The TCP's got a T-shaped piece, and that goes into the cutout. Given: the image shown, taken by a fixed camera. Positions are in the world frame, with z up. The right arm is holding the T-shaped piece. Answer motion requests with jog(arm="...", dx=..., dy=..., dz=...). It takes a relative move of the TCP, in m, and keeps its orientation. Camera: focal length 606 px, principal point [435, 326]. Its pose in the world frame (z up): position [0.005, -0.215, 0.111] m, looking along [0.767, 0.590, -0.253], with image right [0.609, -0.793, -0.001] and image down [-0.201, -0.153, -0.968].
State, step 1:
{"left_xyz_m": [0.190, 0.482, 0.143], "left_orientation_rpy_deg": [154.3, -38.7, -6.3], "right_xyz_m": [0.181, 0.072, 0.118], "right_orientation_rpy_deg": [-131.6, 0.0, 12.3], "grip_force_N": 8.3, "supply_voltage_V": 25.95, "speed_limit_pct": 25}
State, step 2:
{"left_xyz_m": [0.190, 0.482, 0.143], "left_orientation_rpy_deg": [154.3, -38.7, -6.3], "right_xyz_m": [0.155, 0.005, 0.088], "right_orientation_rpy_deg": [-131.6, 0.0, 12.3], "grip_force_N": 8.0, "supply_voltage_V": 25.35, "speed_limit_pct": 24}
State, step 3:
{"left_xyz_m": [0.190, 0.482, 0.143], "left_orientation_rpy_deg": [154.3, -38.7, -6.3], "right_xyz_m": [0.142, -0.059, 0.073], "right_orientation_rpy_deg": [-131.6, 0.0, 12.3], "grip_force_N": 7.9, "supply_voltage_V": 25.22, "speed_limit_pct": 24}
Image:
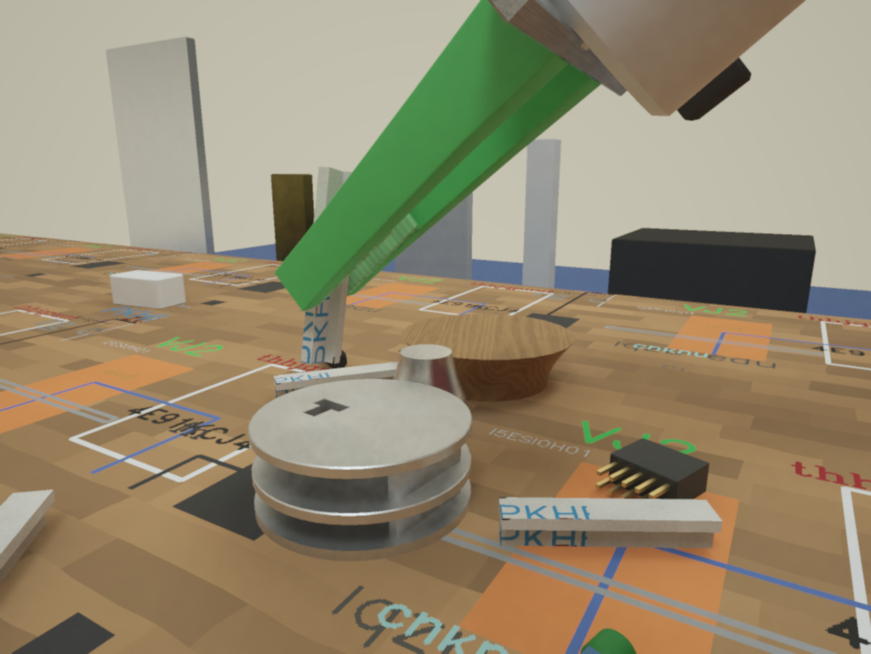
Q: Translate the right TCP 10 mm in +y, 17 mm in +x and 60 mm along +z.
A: jog(arm="right", dx=0.017, dy=0.010, dz=0.060)
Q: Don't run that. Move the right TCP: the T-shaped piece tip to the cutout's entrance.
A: jog(arm="right", dx=0.002, dy=0.000, dz=-0.018)
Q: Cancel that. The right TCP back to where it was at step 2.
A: jog(arm="right", dx=0.013, dy=0.064, dz=0.015)
